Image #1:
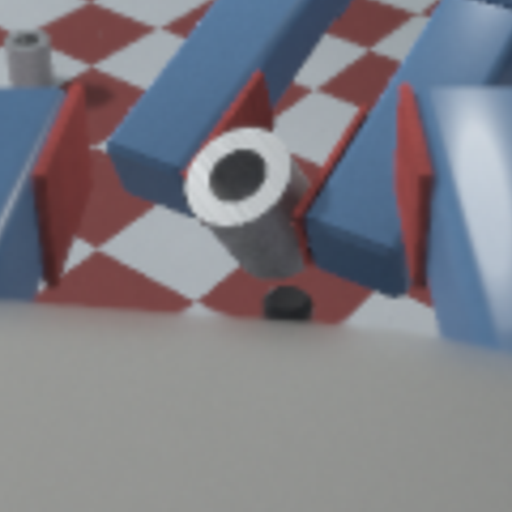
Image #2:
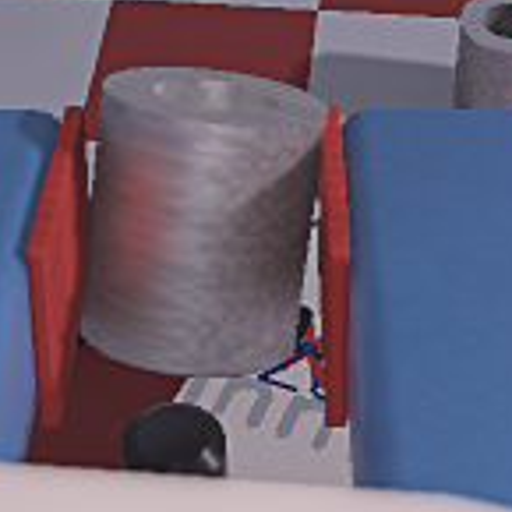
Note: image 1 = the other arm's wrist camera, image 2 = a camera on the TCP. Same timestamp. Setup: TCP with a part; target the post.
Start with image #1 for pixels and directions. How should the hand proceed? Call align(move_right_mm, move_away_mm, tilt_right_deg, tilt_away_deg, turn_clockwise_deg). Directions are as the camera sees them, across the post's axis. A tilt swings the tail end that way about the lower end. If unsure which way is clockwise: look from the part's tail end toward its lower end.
align(1.2, -0.8, 20, 22, 0)
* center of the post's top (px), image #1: (287, 297)
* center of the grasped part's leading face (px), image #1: (281, 234)
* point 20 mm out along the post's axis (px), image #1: (291, 187)
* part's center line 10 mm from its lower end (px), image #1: (255, 200)
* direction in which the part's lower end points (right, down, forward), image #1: [0.33, 0.52, 0.79]
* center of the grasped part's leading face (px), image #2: (186, 335)
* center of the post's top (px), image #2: (173, 434)
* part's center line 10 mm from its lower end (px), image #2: (204, 193)
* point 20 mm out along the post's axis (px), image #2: (158, 245)
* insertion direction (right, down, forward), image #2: [0.00, 0.69, 0.72]
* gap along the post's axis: 11.2 mm
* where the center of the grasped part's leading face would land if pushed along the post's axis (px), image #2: (192, 435)
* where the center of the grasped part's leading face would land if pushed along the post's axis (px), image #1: (279, 293)

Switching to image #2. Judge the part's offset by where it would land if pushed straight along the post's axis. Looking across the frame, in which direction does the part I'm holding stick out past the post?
To the right.

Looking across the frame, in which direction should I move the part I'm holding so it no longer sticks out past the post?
To the left.
